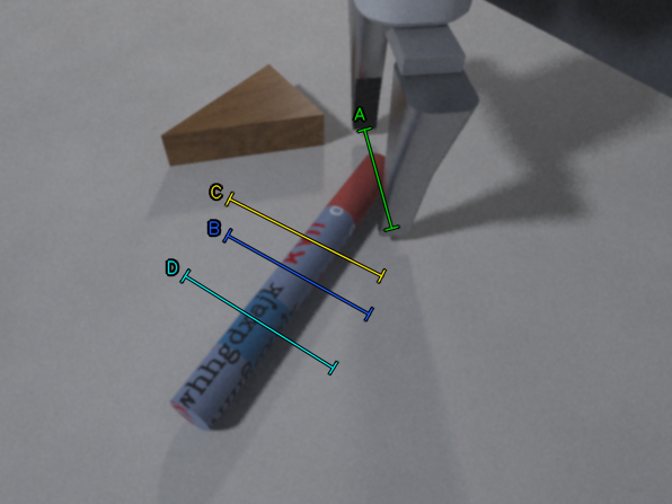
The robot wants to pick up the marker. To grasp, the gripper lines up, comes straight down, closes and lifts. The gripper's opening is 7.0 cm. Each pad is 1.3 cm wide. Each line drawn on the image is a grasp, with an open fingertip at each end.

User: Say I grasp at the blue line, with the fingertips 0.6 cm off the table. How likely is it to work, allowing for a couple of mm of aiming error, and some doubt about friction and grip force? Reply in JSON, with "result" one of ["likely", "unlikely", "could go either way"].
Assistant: {"result": "likely"}
